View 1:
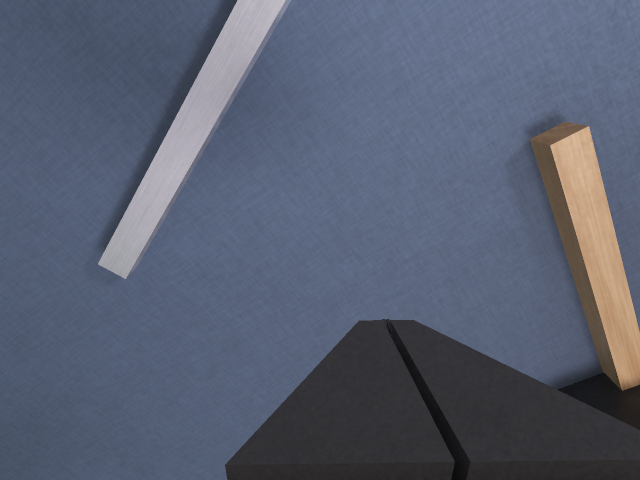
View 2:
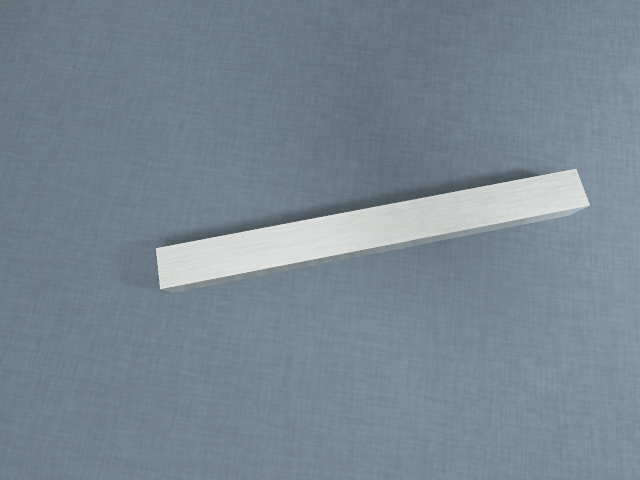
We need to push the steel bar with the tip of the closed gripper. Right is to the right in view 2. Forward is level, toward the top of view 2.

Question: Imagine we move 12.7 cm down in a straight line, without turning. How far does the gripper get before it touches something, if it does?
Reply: All the way
